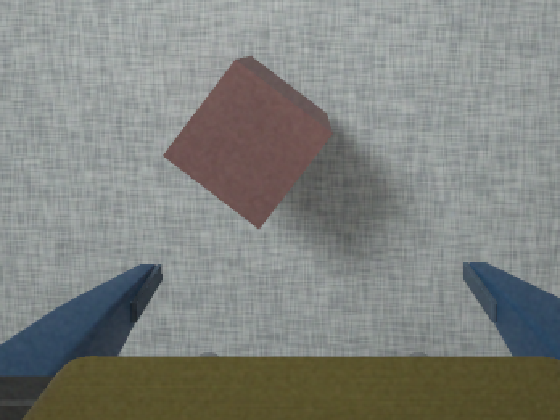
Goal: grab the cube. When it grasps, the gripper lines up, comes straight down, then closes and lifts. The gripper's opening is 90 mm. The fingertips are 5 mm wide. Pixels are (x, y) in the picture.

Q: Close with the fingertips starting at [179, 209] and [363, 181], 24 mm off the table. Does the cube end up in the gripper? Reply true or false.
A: false
